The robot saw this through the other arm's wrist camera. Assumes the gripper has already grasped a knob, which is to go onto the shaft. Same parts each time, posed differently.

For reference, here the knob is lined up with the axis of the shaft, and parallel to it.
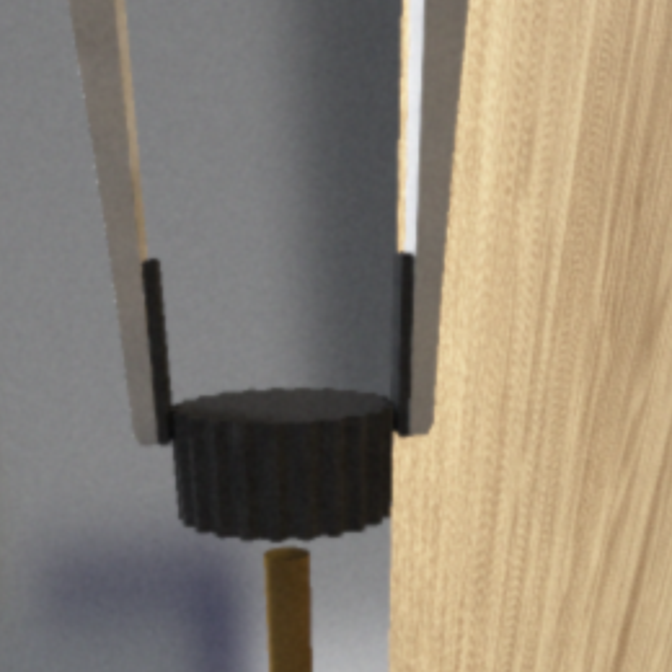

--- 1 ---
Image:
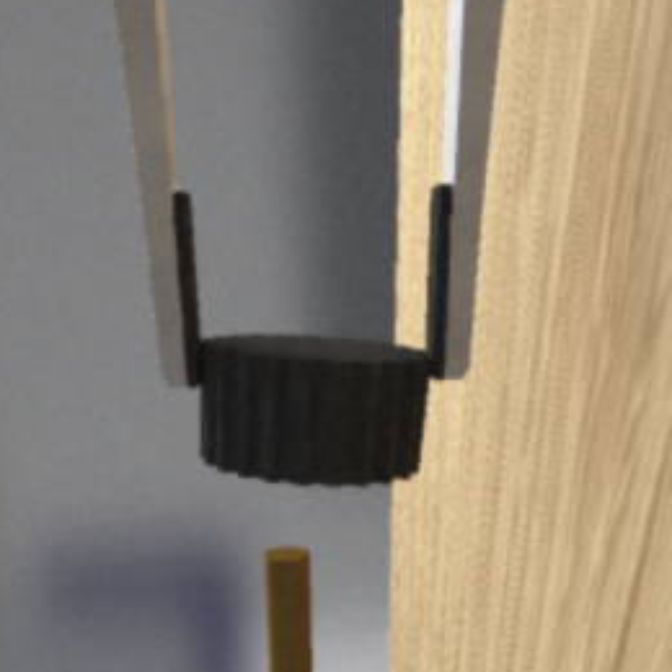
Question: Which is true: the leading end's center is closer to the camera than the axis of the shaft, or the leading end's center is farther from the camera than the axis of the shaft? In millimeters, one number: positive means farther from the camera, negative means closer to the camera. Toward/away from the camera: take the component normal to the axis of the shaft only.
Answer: -1.2
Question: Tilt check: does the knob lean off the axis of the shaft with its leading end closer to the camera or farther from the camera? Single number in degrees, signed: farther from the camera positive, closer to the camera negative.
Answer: 0

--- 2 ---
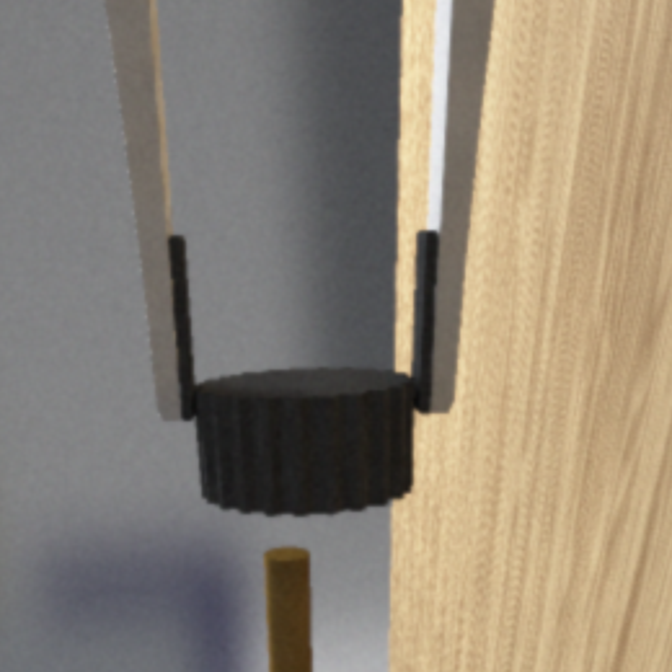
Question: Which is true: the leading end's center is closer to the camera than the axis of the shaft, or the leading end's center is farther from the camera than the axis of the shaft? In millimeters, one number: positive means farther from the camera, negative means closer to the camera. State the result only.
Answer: 3.0
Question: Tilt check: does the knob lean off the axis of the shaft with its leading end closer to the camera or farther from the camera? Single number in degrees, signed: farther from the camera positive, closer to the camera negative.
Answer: 0

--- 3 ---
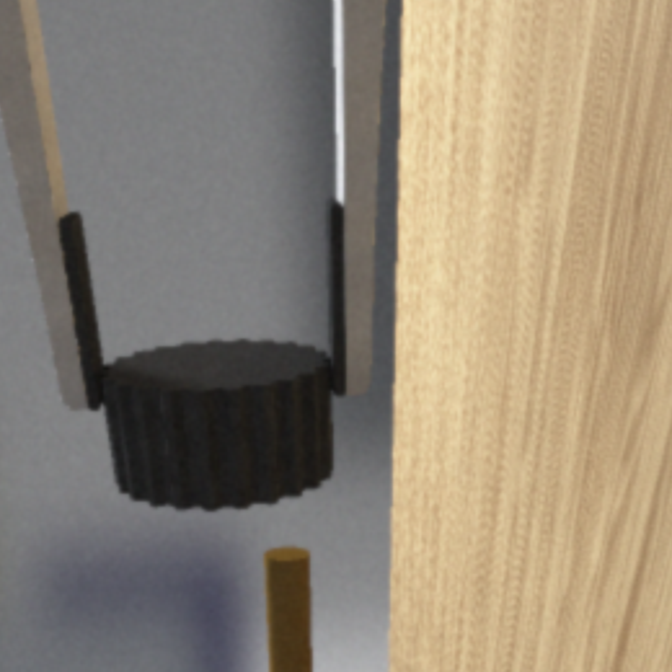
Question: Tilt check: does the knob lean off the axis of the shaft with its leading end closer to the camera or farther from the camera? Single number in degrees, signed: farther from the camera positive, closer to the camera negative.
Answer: 5

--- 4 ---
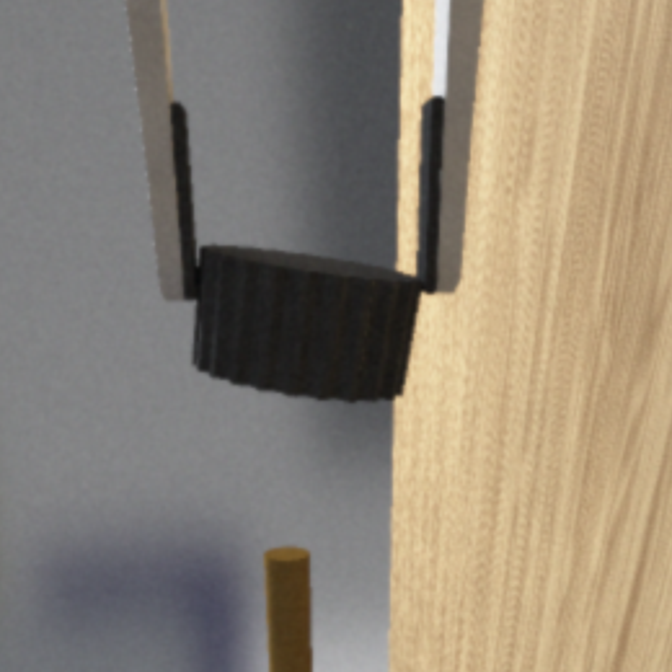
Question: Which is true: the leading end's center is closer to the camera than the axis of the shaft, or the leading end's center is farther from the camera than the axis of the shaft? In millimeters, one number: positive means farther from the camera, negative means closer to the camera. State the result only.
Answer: 10.0
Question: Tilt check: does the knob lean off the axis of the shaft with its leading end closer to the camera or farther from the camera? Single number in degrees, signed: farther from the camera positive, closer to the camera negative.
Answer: 2
